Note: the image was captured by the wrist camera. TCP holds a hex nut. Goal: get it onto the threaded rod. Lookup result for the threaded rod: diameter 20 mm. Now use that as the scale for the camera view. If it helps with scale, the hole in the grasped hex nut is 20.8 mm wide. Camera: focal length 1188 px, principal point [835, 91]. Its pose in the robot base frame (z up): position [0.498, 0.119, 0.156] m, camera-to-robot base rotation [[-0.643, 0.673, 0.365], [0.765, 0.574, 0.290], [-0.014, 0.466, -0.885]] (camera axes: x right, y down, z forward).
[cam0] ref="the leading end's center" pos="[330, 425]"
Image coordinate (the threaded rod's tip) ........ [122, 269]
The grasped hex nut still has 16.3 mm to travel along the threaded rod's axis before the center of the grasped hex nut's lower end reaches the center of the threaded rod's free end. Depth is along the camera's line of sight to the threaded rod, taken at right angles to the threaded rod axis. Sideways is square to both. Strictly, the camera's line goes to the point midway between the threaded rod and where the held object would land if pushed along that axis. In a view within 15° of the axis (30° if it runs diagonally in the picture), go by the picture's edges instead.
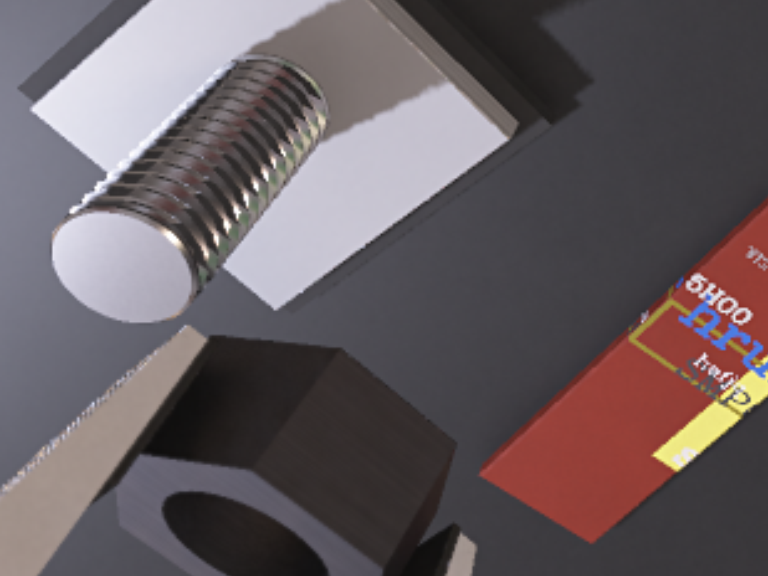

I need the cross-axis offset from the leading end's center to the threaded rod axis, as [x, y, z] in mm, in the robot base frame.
[11.5, -32.0, 0.0]
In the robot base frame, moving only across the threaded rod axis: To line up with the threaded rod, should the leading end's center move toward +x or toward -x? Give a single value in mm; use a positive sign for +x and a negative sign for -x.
11.5
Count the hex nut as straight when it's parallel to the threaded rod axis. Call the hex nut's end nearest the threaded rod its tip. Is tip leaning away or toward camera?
toward
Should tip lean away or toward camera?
away
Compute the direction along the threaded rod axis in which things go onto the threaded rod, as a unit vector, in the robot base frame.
[0.00, 0.00, -1.00]
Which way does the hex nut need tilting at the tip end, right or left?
Left
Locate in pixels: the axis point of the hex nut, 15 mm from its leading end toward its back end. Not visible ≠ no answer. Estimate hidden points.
[256, 531]
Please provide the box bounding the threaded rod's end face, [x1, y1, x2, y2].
[51, 212, 191, 323]
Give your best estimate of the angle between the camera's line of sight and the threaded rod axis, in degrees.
46.7 degrees
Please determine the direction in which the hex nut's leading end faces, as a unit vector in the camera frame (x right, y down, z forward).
[0.24, -0.60, 0.76]
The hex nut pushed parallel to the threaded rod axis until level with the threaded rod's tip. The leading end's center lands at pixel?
[376, 341]
